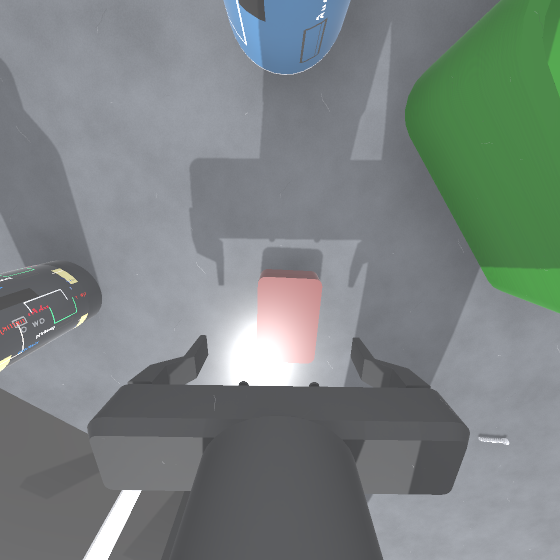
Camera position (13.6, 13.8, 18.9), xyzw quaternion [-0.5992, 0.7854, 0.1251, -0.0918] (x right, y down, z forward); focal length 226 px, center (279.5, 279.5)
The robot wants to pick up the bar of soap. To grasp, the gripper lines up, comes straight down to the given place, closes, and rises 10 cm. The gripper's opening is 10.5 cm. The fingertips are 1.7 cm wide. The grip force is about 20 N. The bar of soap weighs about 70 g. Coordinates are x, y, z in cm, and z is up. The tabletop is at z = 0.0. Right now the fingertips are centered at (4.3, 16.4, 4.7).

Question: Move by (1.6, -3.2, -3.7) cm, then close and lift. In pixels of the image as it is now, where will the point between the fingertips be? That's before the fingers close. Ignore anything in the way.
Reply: (310, 296)

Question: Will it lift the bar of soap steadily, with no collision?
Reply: Yes.
